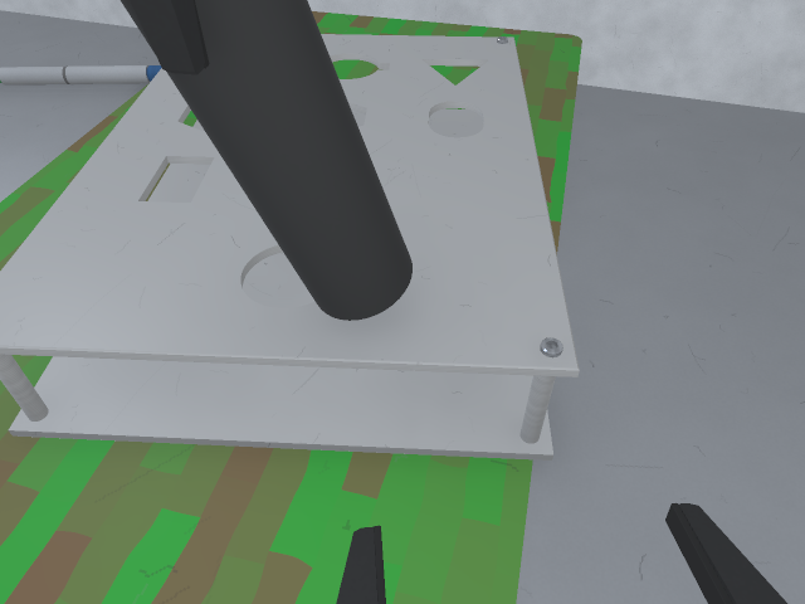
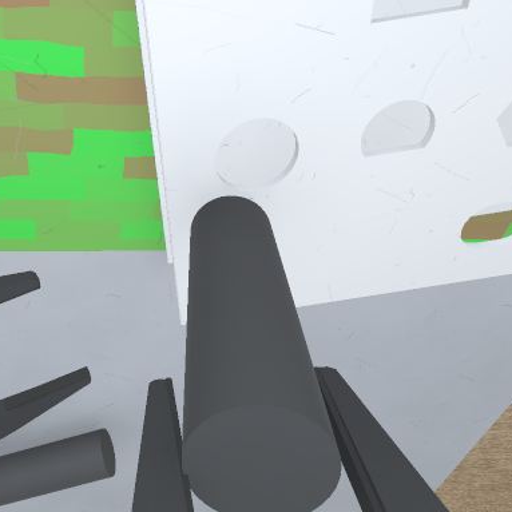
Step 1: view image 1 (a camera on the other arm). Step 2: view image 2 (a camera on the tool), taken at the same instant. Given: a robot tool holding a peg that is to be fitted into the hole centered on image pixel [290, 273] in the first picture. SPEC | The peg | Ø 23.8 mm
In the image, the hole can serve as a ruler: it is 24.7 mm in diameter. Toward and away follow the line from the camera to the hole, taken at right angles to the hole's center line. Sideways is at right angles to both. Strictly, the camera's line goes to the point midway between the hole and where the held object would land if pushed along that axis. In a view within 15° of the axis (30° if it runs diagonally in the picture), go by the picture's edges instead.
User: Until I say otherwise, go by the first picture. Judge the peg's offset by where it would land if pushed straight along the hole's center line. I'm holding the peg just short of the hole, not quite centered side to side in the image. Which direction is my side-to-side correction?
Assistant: Leftward.
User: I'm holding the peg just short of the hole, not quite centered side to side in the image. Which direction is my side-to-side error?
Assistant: Rightward.
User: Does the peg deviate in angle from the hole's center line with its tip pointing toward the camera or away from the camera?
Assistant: away
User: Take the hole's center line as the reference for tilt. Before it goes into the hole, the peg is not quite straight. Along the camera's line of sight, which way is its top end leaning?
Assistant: Toward the camera
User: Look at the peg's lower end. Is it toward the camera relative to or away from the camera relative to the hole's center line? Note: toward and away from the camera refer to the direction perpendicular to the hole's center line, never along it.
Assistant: toward
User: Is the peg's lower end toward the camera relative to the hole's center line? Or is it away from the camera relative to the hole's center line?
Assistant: toward
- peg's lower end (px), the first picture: x=362, y=277
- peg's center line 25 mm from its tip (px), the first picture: x=321, y=199
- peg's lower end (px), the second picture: x=230, y=232
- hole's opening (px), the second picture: x=256, y=156
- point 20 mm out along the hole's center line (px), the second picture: x=278, y=195
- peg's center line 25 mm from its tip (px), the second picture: x=235, y=275
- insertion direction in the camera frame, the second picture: [-0.09, -0.56, 0.82]
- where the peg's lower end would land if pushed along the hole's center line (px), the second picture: x=223, y=214
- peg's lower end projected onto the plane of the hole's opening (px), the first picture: x=364, y=305
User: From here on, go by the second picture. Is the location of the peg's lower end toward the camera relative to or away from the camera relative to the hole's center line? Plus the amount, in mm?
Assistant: away, 15.2 mm
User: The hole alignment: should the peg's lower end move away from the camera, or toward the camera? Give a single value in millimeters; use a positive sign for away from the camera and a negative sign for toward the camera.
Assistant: -15.2
